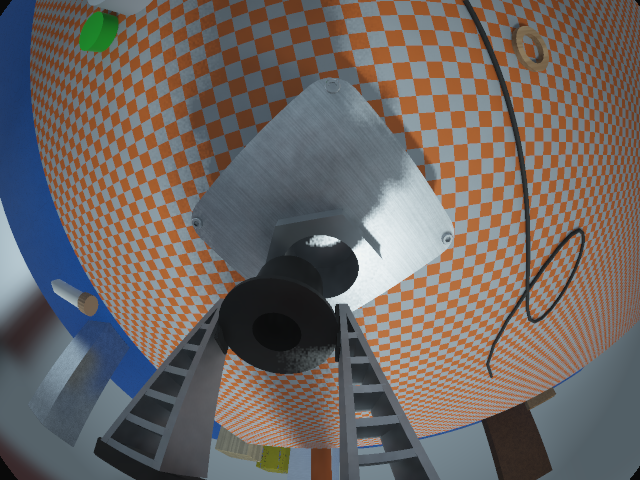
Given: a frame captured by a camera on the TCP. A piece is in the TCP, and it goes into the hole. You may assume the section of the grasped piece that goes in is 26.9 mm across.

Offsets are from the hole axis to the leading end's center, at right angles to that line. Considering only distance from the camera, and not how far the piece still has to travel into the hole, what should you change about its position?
Move it closer to the camera

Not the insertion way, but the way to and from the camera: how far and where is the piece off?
7.8 mm too far from the camera

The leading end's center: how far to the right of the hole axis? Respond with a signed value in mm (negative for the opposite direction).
-11.2

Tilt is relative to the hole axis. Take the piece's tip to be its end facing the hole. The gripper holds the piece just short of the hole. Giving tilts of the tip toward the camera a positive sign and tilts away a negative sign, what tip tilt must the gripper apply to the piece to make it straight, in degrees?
+11°

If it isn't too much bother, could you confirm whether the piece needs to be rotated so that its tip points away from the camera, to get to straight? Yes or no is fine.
No

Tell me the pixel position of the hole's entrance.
(320, 269)

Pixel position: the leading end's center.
(289, 286)

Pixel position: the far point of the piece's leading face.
(285, 313)

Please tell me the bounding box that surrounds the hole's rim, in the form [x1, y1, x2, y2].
[282, 235, 358, 298]

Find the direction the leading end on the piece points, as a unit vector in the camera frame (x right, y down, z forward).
[0.00, -0.27, 0.96]

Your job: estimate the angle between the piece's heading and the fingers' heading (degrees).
19 degrees

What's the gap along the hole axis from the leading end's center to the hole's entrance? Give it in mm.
4.2 mm

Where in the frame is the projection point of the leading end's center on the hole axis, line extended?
(319, 276)

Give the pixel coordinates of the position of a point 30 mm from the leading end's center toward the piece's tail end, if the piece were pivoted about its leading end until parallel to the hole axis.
(275, 345)

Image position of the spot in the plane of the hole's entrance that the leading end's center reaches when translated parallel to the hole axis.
(290, 280)
